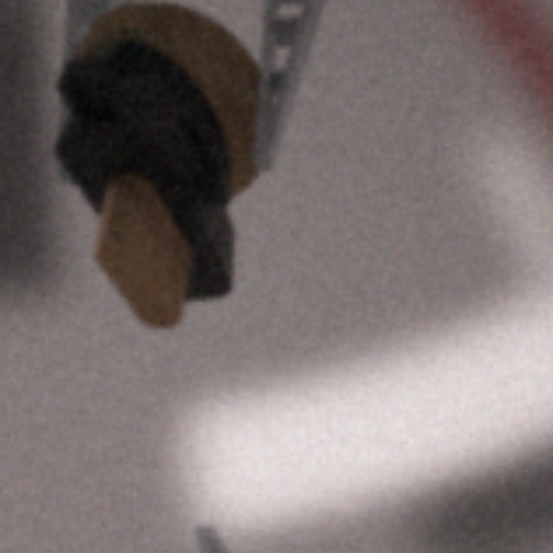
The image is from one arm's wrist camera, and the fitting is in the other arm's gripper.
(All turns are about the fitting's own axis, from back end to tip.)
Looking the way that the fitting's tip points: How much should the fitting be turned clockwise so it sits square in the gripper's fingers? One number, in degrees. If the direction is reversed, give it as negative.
-8

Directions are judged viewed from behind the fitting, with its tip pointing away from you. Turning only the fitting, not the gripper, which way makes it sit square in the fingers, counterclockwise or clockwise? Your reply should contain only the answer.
counterclockwise
